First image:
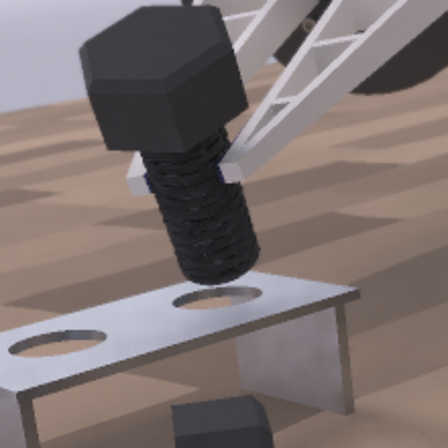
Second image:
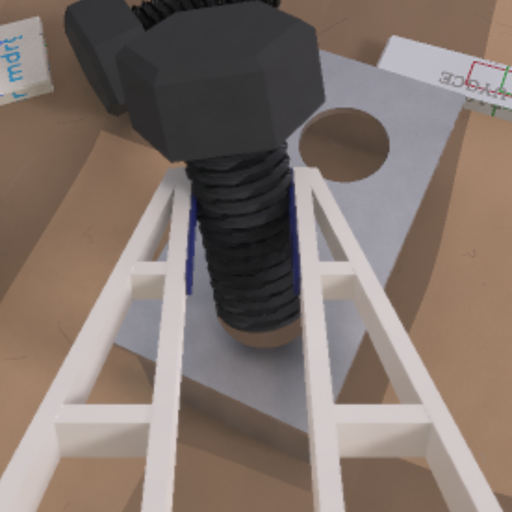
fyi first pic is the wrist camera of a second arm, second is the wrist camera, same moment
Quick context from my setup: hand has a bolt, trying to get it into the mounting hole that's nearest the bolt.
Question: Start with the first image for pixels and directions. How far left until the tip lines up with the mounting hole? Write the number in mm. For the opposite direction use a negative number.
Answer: 1.8
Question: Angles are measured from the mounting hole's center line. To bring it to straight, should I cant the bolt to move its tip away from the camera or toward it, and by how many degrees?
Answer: Tip toward the camera, 27°
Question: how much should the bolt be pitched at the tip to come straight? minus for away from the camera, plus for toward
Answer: +27°
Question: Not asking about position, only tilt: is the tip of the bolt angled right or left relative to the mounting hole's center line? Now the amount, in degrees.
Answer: right, 8°
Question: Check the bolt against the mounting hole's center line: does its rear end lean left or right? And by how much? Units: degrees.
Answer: left, 8°
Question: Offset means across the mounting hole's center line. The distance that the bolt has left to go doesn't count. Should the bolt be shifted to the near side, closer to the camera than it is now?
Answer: Yes
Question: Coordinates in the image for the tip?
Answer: (220, 259)
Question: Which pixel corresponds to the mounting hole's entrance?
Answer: (217, 297)
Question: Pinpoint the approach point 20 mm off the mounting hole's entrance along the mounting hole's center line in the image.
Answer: (206, 213)
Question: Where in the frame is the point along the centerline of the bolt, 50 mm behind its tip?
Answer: (163, 79)
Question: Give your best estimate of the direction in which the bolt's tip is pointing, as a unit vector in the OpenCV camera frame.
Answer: [0.21, 0.68, 0.70]
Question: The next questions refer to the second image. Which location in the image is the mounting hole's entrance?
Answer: (265, 299)
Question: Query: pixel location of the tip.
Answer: (264, 302)
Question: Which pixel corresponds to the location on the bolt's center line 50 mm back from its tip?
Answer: (221, 80)
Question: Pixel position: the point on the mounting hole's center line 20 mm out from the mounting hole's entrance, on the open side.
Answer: (258, 255)
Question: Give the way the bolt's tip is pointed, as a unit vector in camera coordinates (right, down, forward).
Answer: [0.17, 0.89, 0.42]
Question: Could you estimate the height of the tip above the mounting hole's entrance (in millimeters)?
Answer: 7.9 mm
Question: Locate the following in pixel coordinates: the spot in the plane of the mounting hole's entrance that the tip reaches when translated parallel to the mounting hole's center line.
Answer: (267, 319)
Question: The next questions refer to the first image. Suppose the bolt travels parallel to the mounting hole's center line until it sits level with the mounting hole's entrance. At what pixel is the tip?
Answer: (224, 292)
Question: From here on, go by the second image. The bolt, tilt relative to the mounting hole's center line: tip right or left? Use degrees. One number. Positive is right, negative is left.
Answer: 1
